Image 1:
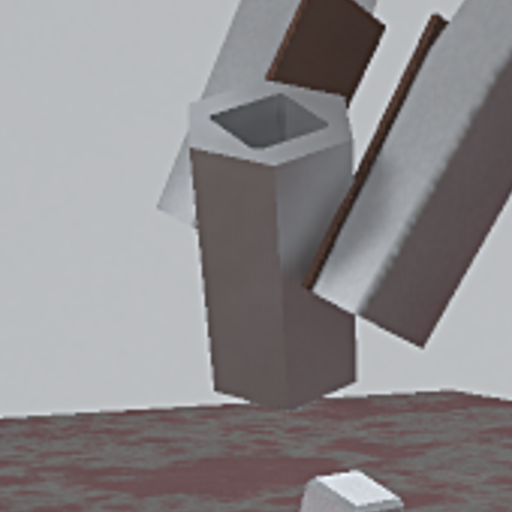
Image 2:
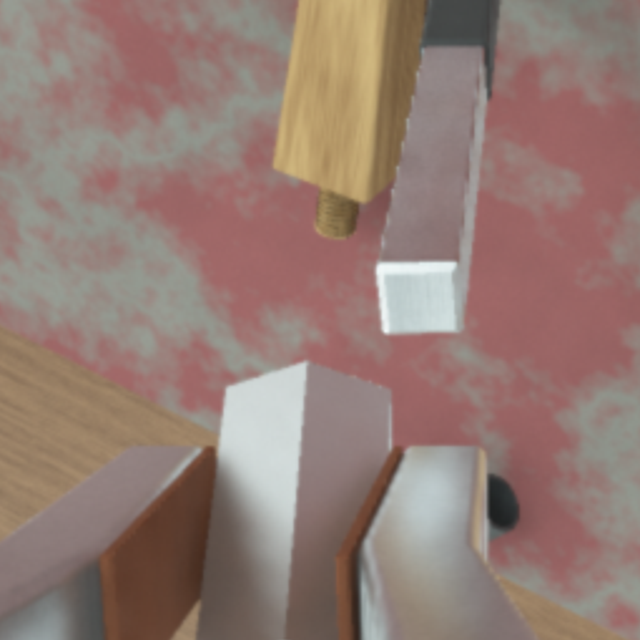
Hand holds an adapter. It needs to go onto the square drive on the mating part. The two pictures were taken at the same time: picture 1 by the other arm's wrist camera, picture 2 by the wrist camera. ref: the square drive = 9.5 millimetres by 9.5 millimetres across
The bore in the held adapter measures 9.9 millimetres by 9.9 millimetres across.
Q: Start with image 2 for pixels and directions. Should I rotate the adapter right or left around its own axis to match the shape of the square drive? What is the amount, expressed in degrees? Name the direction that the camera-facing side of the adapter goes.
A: left, 6.2°

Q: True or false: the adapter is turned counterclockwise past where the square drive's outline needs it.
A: False

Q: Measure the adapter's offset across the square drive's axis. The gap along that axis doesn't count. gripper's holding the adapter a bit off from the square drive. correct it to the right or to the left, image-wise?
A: to the right

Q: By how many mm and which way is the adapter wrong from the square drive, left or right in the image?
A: 9.4 mm left

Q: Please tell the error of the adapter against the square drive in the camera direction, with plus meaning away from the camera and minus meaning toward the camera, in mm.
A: +9.2 mm

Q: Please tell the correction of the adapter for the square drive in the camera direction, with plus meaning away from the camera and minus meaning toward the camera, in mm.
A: -9.2 mm

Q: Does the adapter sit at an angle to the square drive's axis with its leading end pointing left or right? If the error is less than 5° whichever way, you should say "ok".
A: left

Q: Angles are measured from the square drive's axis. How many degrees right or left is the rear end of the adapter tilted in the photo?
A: 6.9° right.

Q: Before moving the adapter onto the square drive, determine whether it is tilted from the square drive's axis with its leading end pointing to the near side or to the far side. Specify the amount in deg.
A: near side, 20.0°

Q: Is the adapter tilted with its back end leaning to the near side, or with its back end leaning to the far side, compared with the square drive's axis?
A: far side

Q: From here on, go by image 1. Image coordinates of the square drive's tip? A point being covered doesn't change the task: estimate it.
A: x=357, y=487

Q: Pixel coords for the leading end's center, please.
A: x=283, y=364

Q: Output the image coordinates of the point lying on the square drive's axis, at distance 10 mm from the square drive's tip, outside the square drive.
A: x=376, y=416

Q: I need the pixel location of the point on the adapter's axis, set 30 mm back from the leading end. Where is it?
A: x=269, y=137

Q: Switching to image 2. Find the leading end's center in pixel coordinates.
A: x=311, y=412

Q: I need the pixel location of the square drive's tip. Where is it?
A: x=420, y=302

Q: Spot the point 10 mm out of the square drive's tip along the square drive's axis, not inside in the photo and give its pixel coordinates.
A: x=412, y=349

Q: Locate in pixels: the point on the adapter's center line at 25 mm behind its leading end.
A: x=295, y=621

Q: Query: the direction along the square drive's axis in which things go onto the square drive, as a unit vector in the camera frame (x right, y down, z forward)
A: [-0.03, -0.52, 0.86]

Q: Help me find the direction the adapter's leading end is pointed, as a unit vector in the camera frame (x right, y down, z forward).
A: [-0.06, -0.79, 0.61]

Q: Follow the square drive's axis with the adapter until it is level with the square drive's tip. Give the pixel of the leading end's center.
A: x=327, y=351

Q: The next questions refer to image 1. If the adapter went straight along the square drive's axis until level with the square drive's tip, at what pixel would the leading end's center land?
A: x=262, y=453

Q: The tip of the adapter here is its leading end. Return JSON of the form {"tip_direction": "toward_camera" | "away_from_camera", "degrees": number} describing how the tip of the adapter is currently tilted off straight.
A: {"tip_direction": "away_from_camera", "degrees": 16.9}

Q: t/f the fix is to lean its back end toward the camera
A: false
